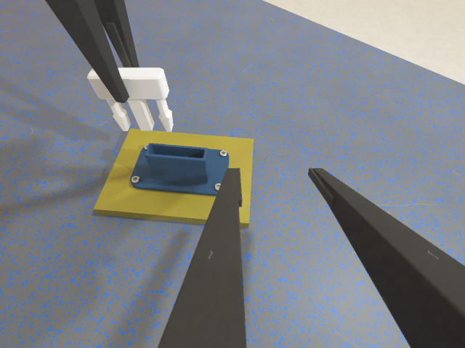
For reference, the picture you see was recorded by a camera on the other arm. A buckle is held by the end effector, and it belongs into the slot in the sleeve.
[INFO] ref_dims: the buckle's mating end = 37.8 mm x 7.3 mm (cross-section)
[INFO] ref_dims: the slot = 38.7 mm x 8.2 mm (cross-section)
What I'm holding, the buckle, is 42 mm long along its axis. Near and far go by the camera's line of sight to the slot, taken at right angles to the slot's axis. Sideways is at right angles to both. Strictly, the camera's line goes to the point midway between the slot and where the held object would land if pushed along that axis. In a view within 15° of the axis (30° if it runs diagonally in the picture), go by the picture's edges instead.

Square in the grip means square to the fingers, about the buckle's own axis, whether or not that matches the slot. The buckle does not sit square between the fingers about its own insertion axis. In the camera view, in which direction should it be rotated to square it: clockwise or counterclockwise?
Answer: Clockwise
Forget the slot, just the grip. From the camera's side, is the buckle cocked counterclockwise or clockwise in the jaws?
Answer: counterclockwise
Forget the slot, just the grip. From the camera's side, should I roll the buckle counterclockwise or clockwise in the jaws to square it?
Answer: clockwise
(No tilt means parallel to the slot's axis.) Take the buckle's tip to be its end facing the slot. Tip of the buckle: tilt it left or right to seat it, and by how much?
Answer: Left by 3°
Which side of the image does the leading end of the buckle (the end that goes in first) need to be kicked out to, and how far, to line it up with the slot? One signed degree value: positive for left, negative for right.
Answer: 3°
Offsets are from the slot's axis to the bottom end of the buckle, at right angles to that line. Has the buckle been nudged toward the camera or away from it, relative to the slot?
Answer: Away from it
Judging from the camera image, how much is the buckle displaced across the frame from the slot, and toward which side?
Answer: 14.1 mm toward the left
